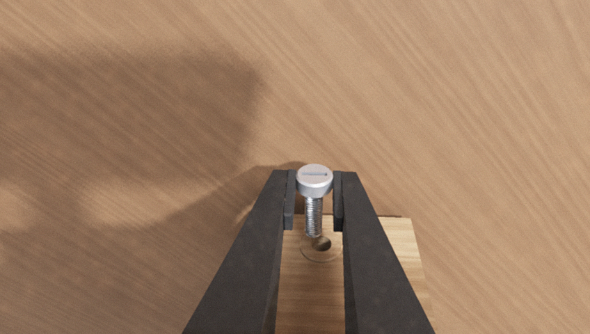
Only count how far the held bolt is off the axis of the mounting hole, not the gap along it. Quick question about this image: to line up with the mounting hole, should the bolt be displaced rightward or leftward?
It should be displaced rightward.
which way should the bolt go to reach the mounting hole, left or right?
right
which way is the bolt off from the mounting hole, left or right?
left
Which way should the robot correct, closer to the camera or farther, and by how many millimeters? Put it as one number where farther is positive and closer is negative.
-2.2 mm
